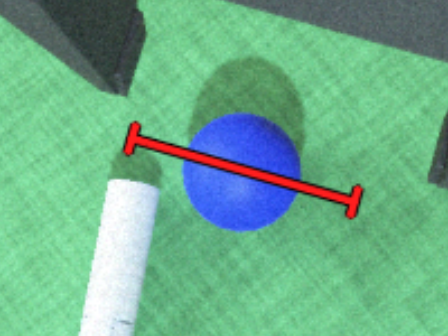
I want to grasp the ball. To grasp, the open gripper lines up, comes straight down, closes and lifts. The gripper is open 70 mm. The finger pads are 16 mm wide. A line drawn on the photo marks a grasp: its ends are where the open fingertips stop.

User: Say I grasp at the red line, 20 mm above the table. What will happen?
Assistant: It's held firmly, and lifts cleanly.
